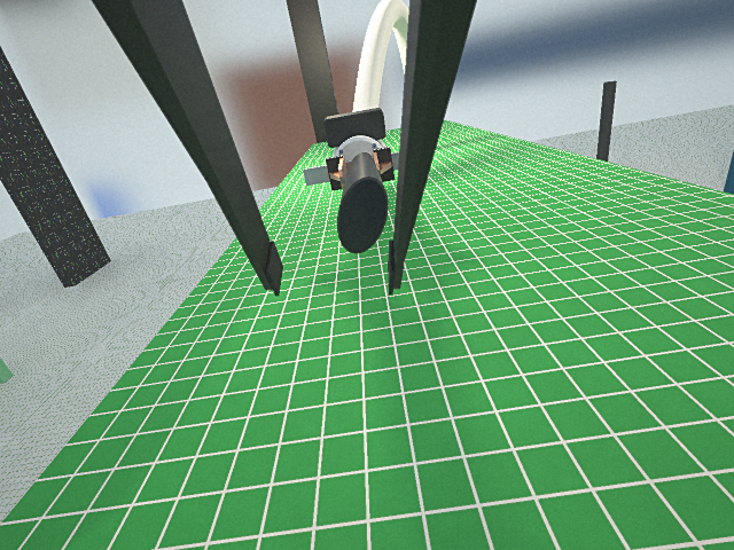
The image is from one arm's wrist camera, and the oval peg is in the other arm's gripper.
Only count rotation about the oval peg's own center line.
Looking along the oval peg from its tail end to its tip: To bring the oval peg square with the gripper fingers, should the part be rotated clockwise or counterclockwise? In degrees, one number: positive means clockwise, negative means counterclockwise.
25

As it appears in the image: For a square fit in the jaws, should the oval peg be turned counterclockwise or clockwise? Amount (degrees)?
25° counterclockwise
